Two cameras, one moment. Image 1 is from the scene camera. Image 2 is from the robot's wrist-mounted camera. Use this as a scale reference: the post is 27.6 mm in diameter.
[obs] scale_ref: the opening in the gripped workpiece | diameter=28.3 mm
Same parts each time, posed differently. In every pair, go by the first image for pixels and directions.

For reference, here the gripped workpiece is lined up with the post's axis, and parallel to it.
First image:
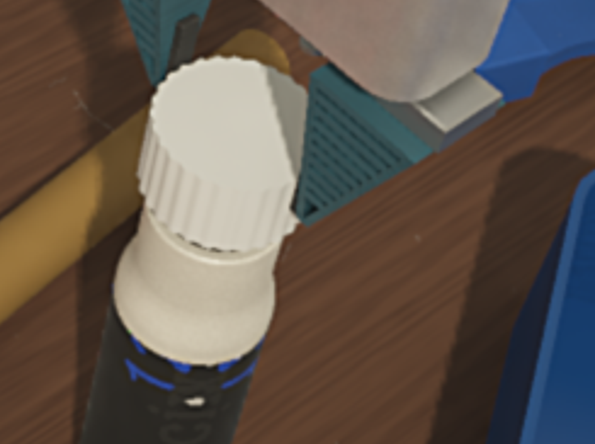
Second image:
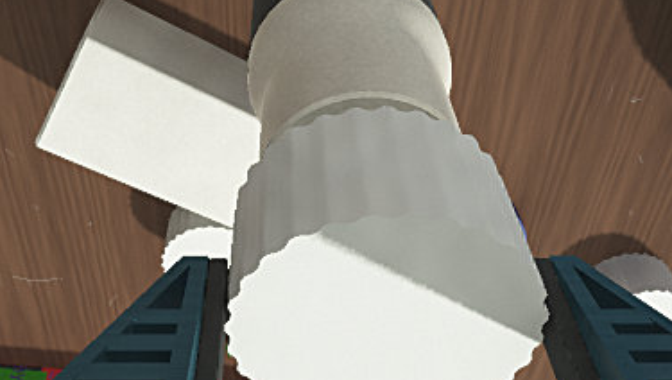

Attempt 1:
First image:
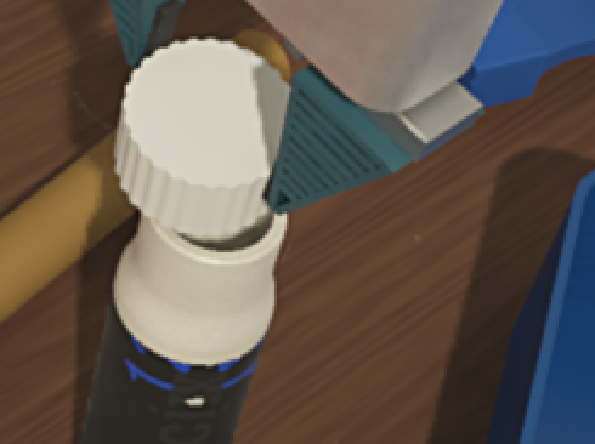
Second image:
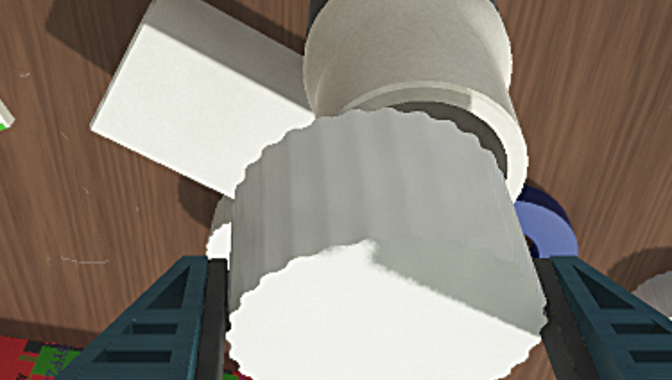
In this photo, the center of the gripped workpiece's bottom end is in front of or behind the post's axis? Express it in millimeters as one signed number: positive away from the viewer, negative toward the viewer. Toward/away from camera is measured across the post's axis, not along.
3.4
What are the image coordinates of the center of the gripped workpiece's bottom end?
(198, 161)

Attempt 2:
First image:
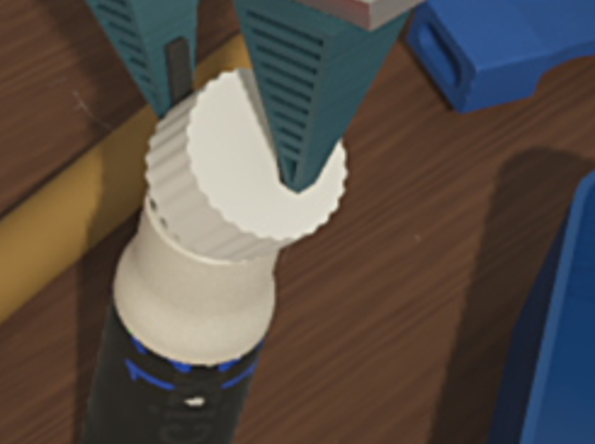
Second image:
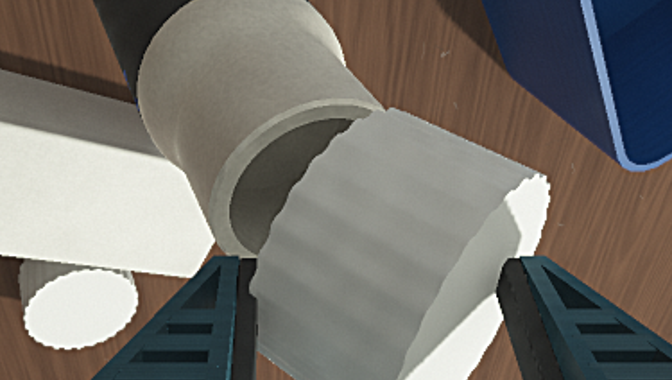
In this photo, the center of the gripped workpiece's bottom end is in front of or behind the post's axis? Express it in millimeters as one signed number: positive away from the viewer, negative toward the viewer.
0.0
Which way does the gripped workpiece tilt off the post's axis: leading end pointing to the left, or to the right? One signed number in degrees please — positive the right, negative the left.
-21
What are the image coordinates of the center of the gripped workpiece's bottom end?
(224, 178)

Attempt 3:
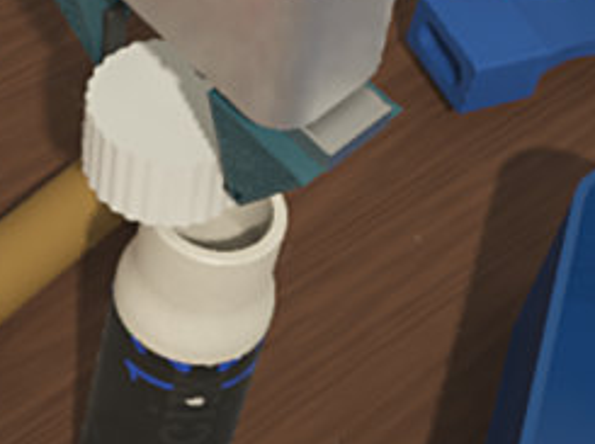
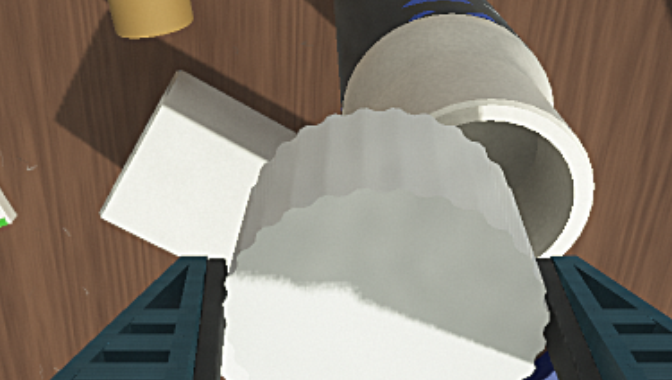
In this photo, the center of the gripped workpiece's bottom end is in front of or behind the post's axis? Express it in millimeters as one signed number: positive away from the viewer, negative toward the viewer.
5.5
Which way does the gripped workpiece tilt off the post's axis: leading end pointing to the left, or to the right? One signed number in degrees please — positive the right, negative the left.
4
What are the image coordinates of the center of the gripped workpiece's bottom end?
(165, 161)

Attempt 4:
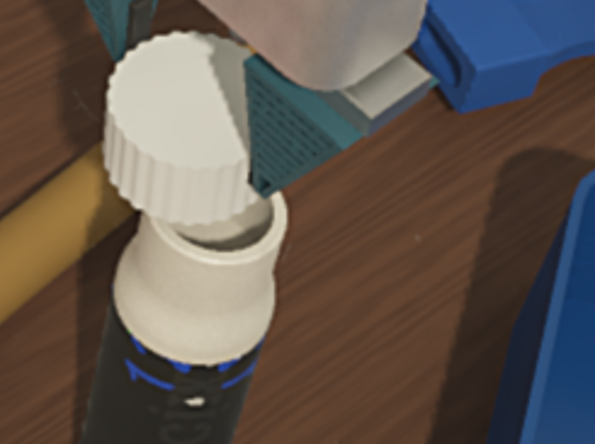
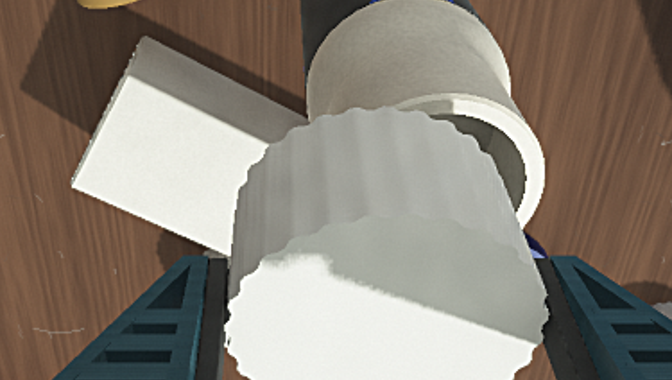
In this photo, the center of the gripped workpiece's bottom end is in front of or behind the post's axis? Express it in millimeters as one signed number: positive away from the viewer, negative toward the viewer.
5.5
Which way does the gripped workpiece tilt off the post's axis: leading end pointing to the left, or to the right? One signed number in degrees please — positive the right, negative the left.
3
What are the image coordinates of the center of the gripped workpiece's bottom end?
(187, 154)

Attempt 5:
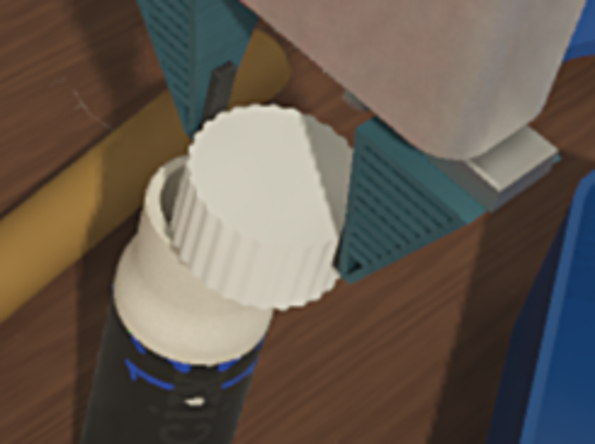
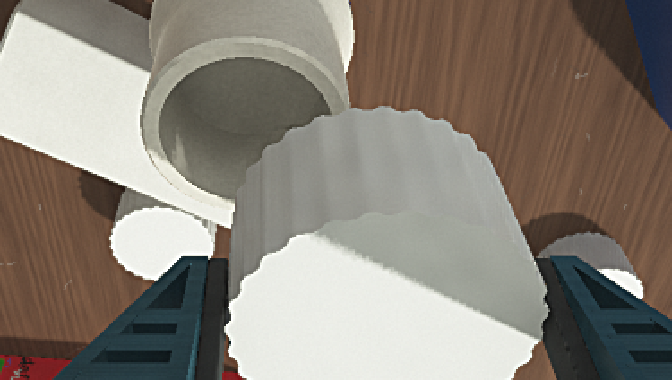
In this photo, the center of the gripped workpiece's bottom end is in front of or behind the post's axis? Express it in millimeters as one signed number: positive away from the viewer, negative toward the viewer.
-13.0
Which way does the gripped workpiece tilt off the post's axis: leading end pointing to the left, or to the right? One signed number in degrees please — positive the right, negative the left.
-1
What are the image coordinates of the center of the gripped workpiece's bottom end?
(259, 235)
